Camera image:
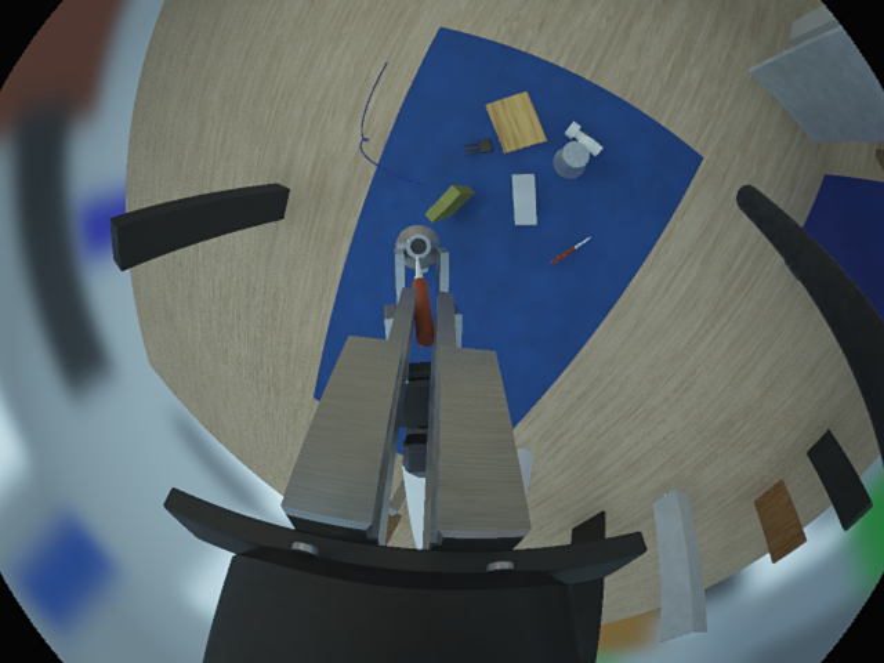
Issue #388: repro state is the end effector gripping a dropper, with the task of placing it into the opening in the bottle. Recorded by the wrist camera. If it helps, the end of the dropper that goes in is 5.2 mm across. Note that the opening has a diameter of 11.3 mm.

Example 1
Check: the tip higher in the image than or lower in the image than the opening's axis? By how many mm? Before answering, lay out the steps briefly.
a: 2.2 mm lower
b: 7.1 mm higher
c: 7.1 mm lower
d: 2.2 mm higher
Tip at (417, 256), opening at (418, 246)
Gap along the axis ≈ 13.9 mm
Pushed straight in, it lands at (417, 256)
Its miss has a component of 10.2 px down in the image
Scale that way ≈ 1.44 px/mm
Offset = 10.2 / 1.44 = 7.1 mm
Final answer: c

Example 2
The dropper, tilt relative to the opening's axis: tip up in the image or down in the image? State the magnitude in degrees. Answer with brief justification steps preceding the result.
Tip at (417, 256)
50 mm back along its center line: (421, 298)
If it were straight, that would be at (417, 258)
The difference has a component of 40.2 px down in the image
At about 2.0 px/mm, that's 40.2 / 2.0 = 20.1 mm
Its tail end leans asin(20.1 / 50) = 24° that way, so its tip points up in the image
Final answer: up, 24 deg

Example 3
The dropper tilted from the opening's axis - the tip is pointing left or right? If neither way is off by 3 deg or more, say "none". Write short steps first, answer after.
Tip at (417, 256)
50 mm back along its center line: (421, 298)
If it were straight, that would be at (417, 258)
The difference has a component of 4.0 px right
At about 2.01 px/mm, that's 4.0 / 2.01 = 2.0 mm
Its tail end leans asin(2.0 / 50) = 2° that way, so its tip points left
Final answer: none

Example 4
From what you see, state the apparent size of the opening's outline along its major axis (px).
16 px

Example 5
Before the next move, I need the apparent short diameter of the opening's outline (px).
16 px

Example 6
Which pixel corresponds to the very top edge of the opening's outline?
(418, 238)

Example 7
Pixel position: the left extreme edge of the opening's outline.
(410, 246)

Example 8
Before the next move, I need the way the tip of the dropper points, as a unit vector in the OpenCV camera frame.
[-0.11, -0.62, 0.78]

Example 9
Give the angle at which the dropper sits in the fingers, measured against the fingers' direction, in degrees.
10 deg

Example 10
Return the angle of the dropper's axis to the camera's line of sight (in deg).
25 deg
